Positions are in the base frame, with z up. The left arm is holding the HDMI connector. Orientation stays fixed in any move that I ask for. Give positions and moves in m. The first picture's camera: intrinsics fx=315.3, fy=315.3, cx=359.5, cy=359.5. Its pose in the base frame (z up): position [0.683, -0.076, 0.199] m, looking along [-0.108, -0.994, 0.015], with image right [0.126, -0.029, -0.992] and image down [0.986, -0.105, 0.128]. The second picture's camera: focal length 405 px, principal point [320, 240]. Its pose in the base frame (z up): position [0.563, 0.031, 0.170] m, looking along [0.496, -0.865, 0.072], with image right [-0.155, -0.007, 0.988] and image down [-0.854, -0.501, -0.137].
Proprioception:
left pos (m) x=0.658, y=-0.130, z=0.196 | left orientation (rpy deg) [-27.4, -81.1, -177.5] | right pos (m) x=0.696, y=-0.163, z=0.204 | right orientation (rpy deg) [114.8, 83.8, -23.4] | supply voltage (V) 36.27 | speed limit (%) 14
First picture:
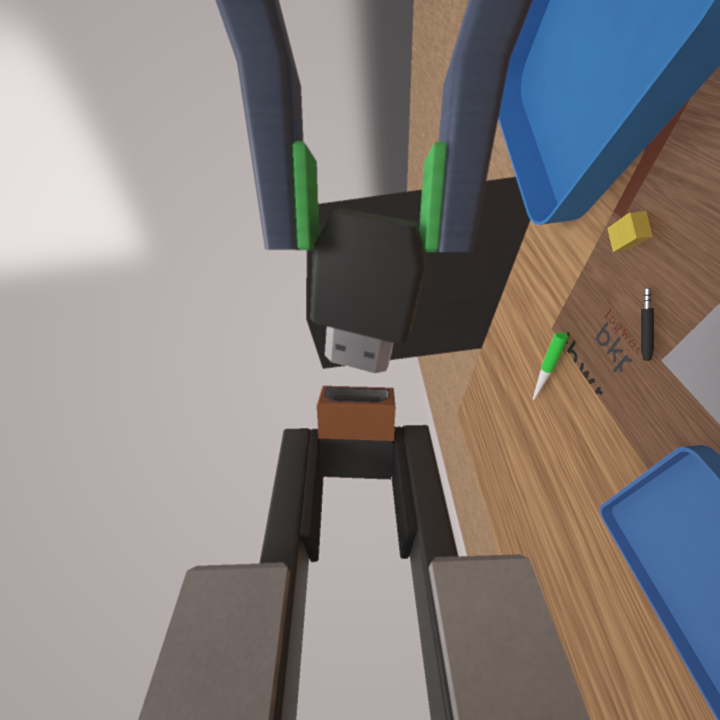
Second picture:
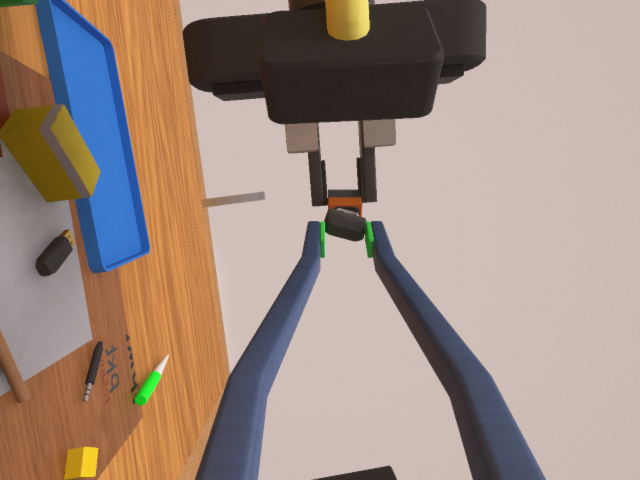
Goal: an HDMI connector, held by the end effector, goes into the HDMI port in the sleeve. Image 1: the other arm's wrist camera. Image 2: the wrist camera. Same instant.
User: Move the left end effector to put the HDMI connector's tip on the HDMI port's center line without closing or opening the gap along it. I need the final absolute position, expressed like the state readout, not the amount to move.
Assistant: x=0.656, y=-0.133, z=0.196
